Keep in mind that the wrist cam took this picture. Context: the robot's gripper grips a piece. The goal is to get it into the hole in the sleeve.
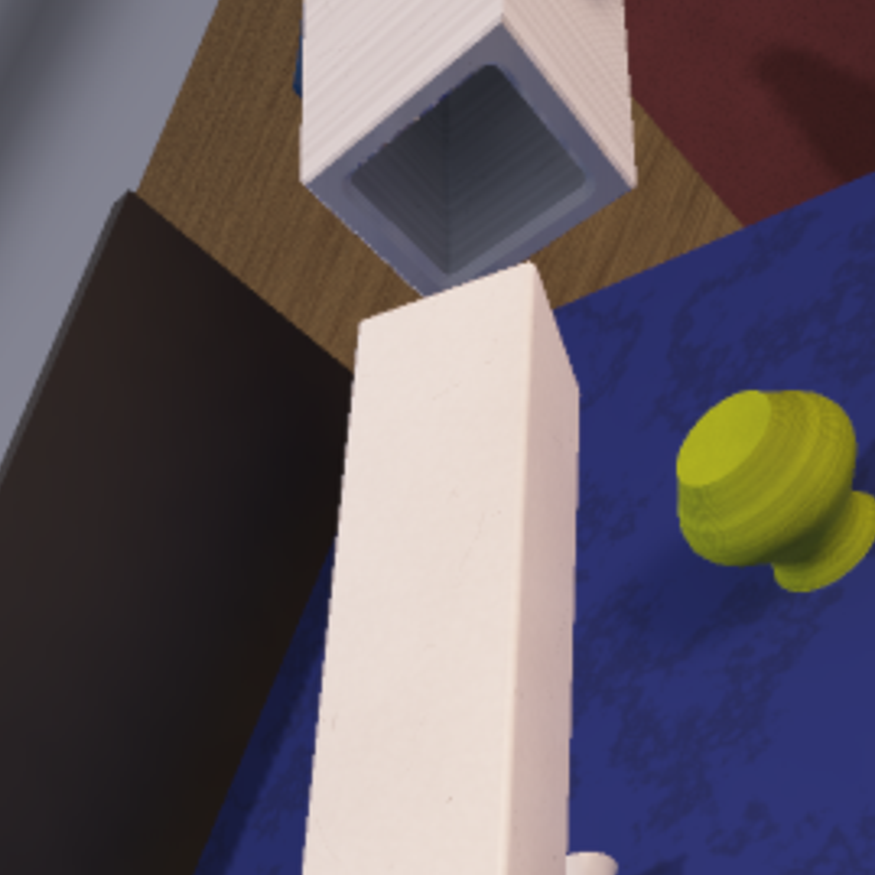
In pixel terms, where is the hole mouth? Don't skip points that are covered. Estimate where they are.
(468, 186)
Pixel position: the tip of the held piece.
(471, 357)
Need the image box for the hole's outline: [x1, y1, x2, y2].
[346, 67, 590, 285]
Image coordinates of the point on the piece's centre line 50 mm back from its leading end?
(444, 780)
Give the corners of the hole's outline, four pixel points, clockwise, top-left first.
(346, 185), (492, 67), (590, 188), (448, 285)
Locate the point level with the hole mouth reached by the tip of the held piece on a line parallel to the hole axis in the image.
(467, 184)
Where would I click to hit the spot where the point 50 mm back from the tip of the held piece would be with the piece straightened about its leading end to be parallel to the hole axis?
(483, 799)
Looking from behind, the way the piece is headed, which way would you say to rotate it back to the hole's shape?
Counterclockwise.
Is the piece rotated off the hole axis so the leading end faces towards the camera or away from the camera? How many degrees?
away, 5°
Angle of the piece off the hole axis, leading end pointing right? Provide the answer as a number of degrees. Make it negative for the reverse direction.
4
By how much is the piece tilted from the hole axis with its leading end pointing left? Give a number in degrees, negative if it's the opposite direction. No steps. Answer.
-4
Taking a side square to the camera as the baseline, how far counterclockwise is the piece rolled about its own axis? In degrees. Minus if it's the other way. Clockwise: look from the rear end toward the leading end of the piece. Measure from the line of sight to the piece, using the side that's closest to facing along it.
21
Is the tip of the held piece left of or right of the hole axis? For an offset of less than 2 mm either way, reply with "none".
none
